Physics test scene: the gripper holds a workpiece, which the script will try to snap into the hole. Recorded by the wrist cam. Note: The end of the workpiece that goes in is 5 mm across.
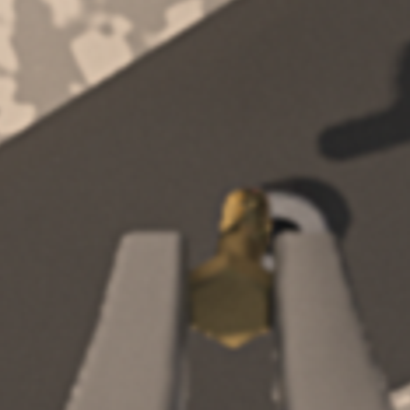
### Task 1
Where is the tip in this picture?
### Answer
(249, 206)
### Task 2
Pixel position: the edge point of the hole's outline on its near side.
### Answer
(279, 216)
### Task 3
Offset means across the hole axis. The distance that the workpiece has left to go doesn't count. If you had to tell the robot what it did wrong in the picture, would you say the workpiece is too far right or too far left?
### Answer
I'd say it's too far left.
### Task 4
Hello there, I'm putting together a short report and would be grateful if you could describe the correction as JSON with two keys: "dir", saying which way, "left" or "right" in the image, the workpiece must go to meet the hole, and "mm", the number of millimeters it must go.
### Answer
{"dir": "right", "mm": 3.2}
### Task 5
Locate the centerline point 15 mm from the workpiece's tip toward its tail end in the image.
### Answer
(234, 284)
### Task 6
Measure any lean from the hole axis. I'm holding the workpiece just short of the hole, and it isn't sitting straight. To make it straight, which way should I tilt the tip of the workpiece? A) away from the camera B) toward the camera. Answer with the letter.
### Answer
B
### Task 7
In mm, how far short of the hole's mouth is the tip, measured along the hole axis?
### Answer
6.0 mm
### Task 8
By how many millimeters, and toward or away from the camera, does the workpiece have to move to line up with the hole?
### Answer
7.9 mm away from the camera.
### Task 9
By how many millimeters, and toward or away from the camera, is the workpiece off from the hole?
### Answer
7.9 mm toward the camera.
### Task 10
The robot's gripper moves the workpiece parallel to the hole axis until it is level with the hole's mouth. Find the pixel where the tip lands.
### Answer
(251, 177)
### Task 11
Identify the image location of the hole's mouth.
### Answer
(278, 237)
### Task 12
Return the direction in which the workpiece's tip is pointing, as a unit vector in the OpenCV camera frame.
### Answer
[0.11, -0.50, 0.86]
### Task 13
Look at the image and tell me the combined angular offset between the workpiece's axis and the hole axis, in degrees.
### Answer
5°
